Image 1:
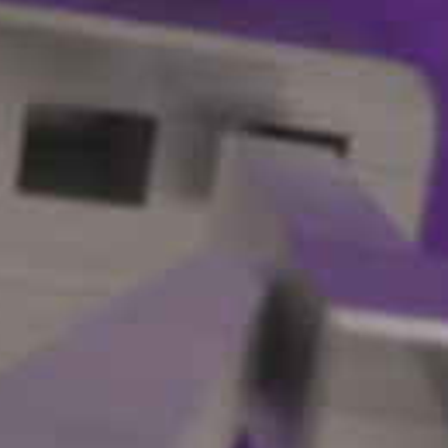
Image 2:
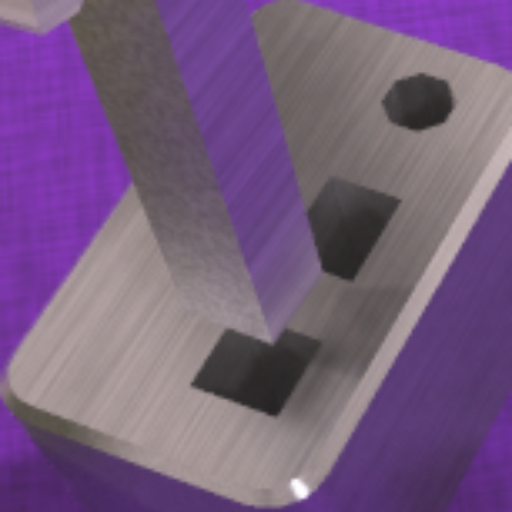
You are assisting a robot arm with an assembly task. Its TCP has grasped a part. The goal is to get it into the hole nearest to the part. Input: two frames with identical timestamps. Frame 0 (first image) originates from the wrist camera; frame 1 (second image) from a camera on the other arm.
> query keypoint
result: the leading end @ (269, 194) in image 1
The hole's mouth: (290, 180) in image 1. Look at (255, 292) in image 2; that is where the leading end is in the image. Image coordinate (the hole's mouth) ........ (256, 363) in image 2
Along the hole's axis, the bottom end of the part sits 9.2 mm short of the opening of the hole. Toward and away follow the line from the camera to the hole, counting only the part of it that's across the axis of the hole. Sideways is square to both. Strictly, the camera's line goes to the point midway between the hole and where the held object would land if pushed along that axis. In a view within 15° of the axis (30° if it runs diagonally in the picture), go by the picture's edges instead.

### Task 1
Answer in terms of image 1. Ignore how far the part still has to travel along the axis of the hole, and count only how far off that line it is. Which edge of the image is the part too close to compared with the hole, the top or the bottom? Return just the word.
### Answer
top
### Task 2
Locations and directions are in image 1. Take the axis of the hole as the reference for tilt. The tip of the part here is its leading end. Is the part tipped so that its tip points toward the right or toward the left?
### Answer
Its tip points toward the right.
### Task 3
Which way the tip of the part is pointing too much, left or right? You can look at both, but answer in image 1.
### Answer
It points too much to the right.
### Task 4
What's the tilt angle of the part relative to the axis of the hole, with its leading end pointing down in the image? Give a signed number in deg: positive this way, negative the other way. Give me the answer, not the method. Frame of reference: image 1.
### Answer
0.8
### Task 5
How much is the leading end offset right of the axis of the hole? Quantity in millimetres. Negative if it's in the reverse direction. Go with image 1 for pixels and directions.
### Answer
-4.4
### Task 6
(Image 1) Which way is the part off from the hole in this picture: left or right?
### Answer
left
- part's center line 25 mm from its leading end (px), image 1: (305, 252)
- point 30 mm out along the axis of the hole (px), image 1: (357, 248)
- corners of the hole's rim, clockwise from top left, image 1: (246, 120), (350, 135), (332, 237), (229, 225)
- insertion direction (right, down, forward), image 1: [-0.35, -0.30, 0.89]
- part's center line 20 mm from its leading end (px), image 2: (214, 174)
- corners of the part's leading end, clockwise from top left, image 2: (237, 242), (323, 273), (273, 344), (185, 311)
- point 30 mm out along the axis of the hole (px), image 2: (185, 209)
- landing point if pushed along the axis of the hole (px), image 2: (273, 336)
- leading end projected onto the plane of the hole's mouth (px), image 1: (251, 175)
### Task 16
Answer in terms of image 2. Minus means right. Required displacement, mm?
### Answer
3.3 mm
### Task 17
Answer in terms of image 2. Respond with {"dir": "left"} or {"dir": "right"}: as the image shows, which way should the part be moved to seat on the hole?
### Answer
{"dir": "left"}
